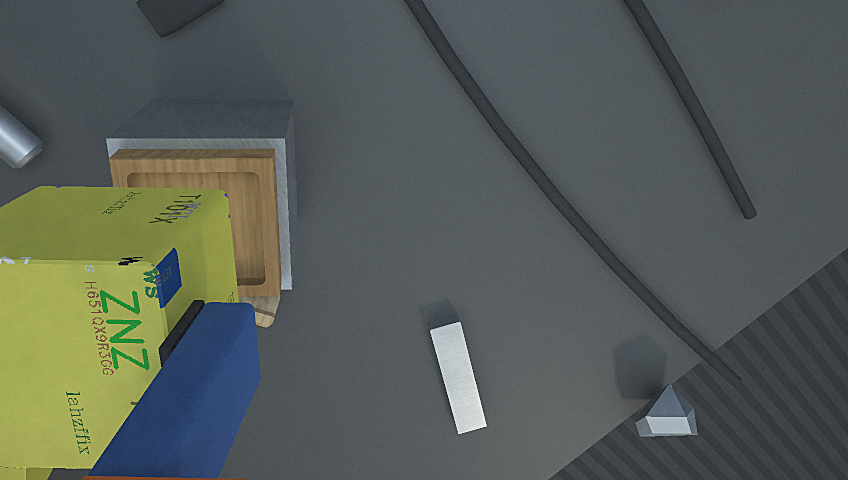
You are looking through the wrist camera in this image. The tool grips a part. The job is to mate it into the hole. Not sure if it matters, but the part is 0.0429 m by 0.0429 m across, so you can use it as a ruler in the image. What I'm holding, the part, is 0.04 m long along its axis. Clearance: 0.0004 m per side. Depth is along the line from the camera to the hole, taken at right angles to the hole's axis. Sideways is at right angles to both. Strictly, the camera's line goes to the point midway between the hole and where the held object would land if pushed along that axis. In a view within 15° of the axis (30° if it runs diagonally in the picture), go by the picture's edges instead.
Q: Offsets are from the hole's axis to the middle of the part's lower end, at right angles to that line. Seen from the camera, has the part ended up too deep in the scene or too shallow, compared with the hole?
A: Too shallow
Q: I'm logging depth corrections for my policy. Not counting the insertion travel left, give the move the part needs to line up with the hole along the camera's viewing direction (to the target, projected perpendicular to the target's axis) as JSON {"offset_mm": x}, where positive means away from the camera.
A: {"offset_mm": 21.0}
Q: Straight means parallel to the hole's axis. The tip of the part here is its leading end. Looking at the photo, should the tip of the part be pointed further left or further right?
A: It should be pointed further left.
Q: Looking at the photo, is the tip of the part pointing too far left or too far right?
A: It's pointing too far right.
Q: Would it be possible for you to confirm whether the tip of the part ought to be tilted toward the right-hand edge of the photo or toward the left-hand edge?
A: It ought to be tilted toward the left-hand edge.
